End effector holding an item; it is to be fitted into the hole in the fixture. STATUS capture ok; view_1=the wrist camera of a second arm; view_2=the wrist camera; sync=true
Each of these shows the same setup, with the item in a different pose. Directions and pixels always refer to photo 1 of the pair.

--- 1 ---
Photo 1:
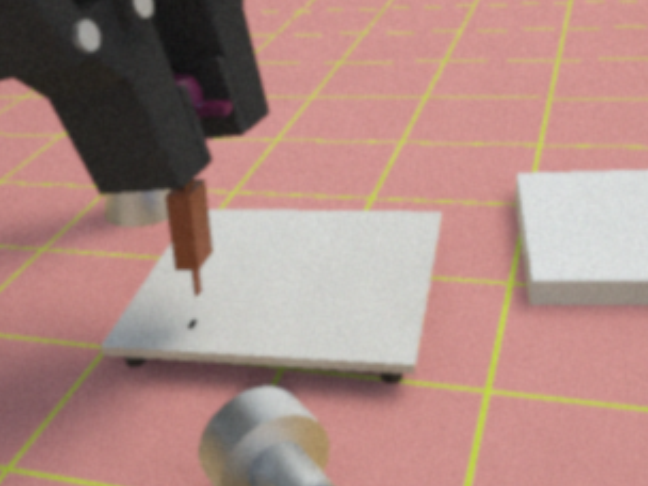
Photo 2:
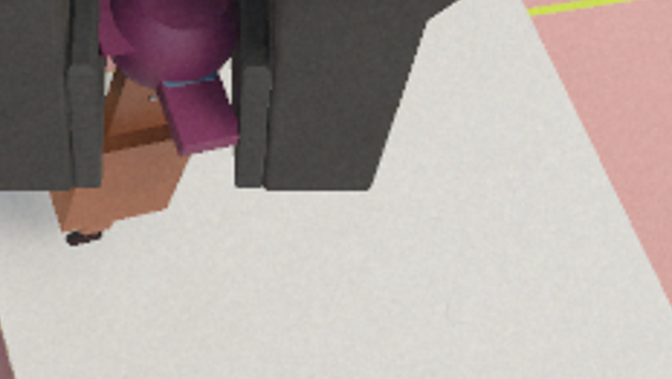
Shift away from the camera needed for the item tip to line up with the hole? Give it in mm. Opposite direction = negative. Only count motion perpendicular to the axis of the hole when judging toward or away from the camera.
1.0

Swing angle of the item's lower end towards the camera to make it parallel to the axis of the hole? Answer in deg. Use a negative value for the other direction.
-5

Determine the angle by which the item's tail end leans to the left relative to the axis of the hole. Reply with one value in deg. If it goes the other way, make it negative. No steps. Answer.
-2

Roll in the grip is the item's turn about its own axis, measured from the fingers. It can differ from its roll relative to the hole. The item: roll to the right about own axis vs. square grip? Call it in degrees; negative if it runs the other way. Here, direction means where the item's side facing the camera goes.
18

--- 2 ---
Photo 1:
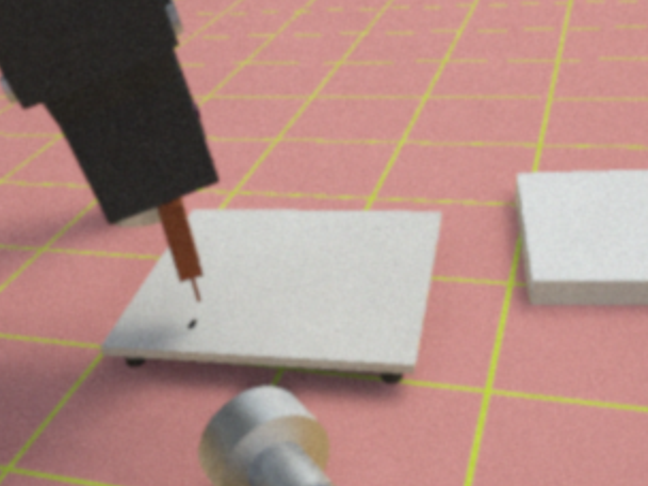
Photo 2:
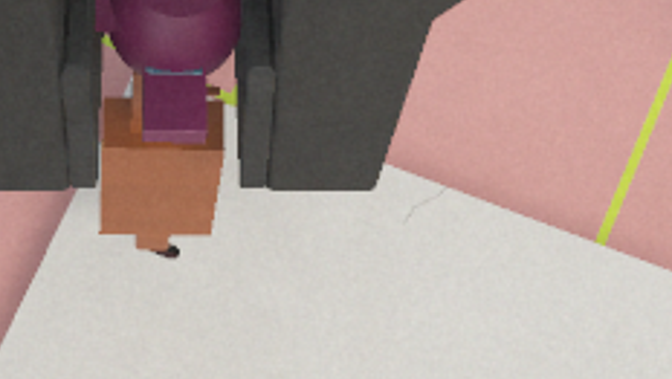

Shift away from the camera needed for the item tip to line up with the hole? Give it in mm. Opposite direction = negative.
1.0

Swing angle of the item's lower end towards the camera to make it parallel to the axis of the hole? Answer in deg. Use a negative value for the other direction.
-3

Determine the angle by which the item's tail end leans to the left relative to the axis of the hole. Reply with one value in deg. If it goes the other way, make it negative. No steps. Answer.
7

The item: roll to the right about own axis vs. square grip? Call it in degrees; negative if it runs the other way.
0
